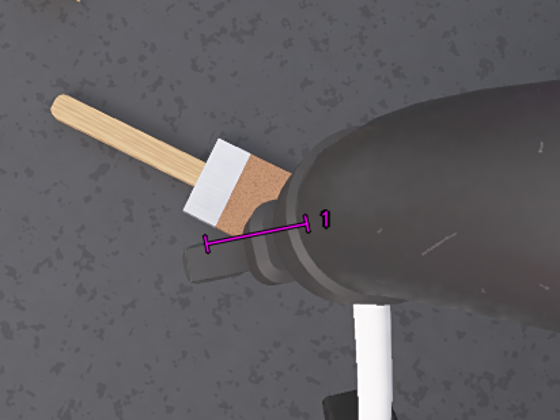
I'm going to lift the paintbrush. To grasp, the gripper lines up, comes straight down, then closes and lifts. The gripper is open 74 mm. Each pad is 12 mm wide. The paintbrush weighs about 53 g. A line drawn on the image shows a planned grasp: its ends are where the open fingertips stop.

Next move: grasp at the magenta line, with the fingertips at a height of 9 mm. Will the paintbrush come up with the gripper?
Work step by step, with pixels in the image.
Open fingertips: [206, 244] and [306, 223]
Way in: clear.
The fingers overlap it by 3 mm from their tips.
They meet a corner or a slope.
That's too steep for friction to hold.
Answer: No
